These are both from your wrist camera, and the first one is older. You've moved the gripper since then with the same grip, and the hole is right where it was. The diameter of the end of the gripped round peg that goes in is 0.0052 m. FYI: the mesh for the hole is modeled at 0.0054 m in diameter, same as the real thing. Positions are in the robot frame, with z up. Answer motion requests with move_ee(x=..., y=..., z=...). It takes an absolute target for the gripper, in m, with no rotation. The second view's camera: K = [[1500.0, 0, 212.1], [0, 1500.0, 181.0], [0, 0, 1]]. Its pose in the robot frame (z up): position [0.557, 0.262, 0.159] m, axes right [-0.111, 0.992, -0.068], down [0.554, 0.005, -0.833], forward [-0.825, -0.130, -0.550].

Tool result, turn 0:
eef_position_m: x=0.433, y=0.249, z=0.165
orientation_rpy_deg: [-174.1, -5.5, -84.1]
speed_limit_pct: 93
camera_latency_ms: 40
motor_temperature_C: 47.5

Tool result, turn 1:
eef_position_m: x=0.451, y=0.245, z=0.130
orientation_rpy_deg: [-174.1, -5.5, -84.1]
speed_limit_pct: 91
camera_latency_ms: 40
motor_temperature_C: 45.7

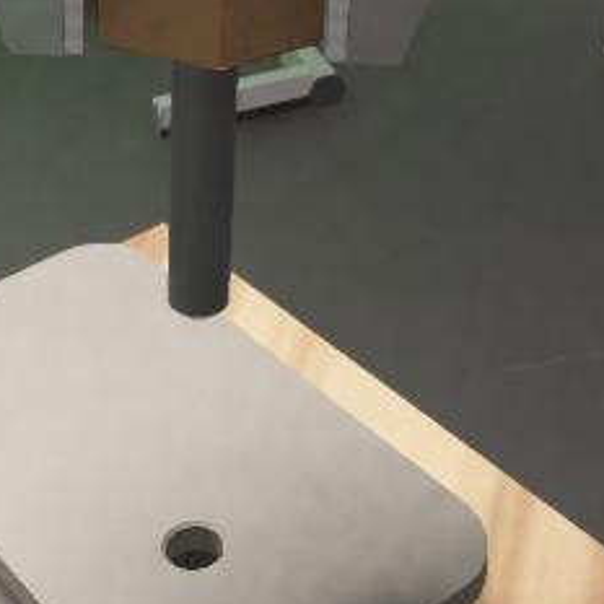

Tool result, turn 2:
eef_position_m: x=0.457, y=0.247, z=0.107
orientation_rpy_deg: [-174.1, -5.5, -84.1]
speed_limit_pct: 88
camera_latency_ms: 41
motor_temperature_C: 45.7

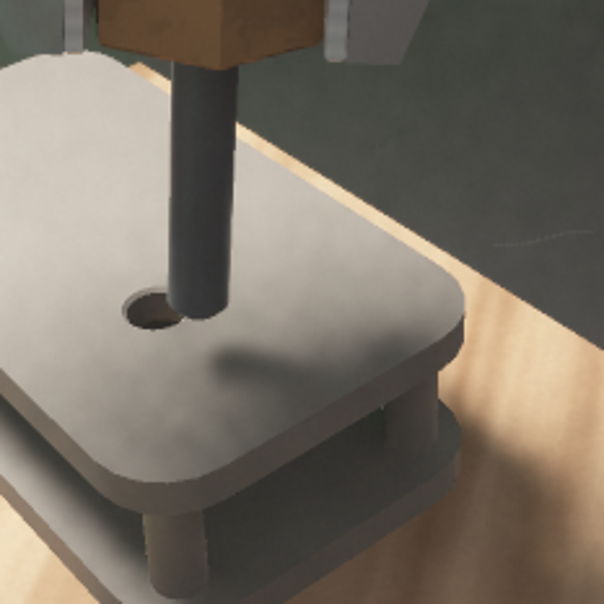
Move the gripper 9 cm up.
move_ee(x=0.457, y=0.247, z=0.197)
